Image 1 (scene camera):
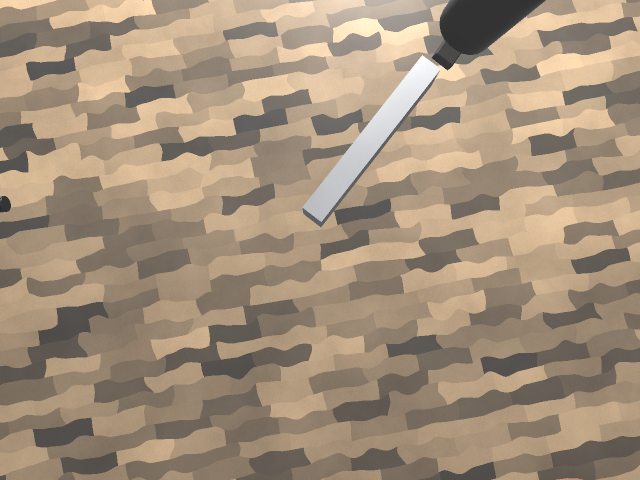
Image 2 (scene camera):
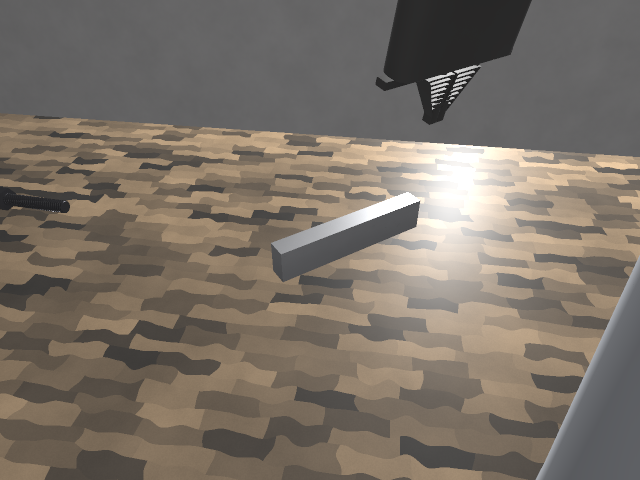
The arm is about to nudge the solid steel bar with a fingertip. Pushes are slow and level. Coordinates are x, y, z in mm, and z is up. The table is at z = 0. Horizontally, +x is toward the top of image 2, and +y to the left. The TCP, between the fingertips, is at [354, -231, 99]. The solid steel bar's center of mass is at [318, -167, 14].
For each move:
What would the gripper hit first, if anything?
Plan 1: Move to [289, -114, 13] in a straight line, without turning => The solid steel bar
